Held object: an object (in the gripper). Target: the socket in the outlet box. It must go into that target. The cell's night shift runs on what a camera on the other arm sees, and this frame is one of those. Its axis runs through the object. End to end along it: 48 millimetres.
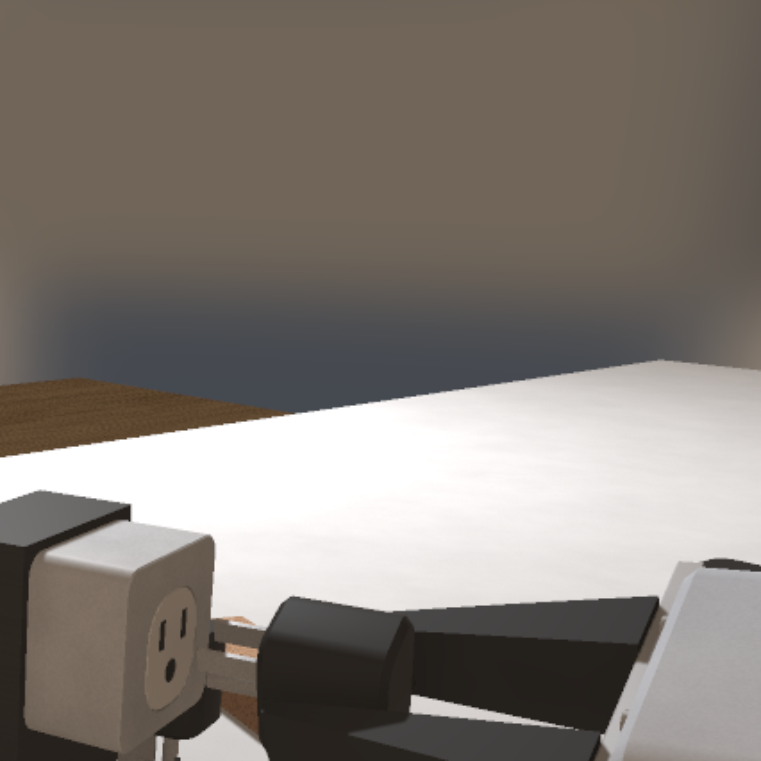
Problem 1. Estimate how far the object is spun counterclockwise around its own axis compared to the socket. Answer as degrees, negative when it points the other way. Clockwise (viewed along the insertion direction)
20
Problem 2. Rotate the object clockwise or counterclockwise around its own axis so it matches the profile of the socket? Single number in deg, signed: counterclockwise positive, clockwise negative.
-20
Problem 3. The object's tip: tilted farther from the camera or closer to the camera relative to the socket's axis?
Closer
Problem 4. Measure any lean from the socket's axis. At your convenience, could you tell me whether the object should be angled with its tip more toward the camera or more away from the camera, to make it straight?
Away
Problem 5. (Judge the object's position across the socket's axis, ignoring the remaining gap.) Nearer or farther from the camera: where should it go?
nearer
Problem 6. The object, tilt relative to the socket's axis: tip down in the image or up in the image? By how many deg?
Down, 1°
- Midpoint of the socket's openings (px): (171, 648)
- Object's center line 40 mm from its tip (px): (364, 690)
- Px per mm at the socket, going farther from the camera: 1.5
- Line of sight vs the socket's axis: 67°
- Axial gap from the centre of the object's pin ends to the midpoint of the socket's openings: 8 mm
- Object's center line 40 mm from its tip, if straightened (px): (361, 693)
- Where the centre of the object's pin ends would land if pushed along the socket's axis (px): (177, 653)
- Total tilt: 4°
